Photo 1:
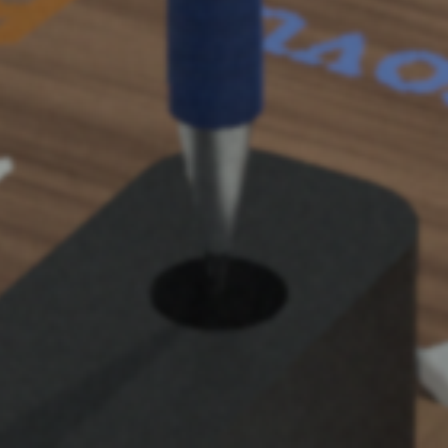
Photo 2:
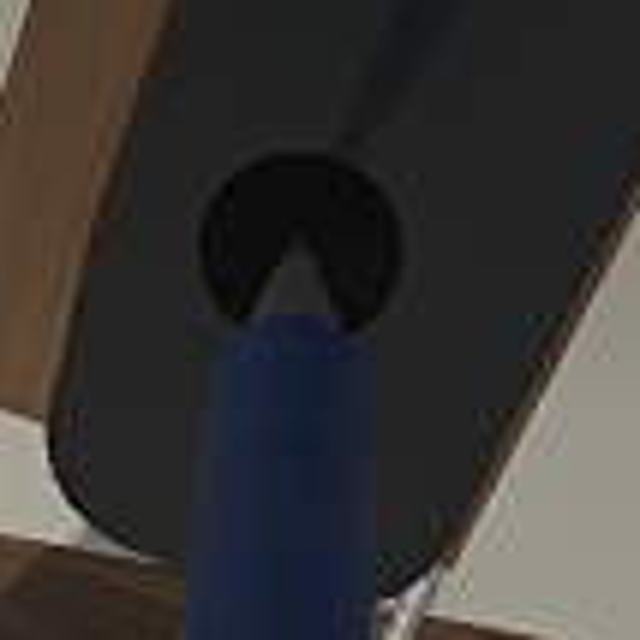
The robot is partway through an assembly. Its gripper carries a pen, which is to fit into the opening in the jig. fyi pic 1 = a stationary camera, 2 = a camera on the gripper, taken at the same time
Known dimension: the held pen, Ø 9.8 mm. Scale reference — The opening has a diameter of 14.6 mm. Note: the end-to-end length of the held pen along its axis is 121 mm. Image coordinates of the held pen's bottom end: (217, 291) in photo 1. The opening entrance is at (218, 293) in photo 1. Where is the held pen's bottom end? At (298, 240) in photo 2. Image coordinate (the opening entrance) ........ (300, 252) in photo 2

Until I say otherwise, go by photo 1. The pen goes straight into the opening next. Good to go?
Yes. It's lined up and straight, so guide it straight in.
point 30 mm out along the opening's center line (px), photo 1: (216, 43)
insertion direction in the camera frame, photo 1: [0.03, 0.91, 0.42]
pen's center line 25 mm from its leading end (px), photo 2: (290, 406)
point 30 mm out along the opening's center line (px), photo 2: (289, 456)
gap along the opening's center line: 1.0 mm
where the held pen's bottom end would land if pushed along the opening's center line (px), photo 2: (299, 234)
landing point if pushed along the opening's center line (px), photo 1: (217, 300)
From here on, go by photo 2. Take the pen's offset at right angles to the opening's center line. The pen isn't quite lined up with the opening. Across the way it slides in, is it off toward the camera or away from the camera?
toward
